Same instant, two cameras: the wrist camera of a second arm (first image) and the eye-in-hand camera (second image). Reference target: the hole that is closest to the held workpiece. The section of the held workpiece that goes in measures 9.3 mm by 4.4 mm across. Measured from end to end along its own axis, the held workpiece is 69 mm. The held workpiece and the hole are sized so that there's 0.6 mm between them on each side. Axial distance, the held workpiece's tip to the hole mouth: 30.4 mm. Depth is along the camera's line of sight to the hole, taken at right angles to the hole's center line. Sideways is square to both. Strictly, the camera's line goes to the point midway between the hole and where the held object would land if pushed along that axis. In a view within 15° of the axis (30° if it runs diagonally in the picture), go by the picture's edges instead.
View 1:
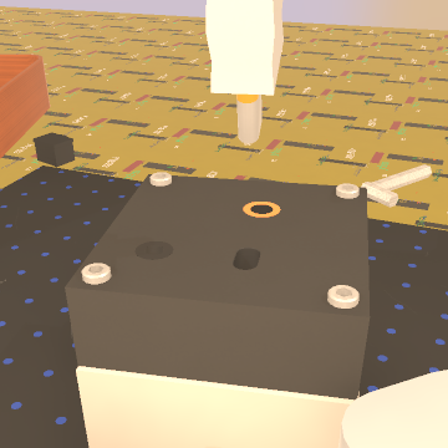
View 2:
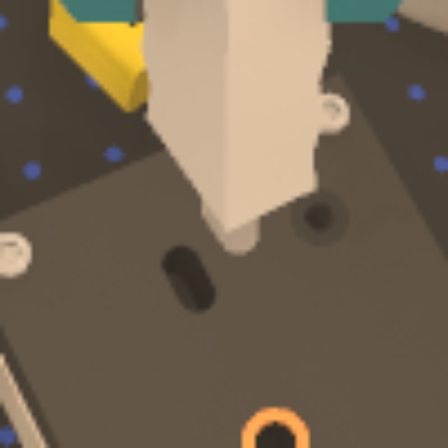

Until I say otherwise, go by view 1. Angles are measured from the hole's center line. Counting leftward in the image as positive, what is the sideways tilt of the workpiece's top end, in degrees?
2°
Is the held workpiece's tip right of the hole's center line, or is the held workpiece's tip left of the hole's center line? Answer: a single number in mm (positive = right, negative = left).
0
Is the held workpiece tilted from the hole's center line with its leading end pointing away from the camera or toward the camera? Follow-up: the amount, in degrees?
away, 19°
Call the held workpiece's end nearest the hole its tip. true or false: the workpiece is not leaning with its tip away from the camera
false
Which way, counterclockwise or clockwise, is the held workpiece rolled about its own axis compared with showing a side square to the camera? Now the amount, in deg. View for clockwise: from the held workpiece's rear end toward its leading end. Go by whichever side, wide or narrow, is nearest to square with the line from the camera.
clockwise, 8°
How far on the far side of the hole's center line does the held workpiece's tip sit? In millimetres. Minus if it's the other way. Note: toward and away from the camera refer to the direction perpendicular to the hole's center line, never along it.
1
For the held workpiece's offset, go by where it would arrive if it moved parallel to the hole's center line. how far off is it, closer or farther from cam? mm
farther, 1 mm
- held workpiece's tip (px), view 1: (250, 130)
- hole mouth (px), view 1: (246, 258)
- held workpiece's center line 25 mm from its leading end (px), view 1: (247, 16)
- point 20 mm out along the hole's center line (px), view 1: (248, 179)
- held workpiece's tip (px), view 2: (229, 226)
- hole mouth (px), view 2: (189, 278)
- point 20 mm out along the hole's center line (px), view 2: (210, 240)
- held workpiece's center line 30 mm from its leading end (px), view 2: (230, 67)
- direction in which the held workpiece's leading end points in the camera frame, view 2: [0.00, 0.62, 0.78]
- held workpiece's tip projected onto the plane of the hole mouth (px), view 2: (193, 287)
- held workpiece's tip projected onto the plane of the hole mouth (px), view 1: (247, 255)
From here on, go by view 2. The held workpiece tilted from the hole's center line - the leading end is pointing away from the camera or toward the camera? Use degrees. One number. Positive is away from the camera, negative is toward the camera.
-11
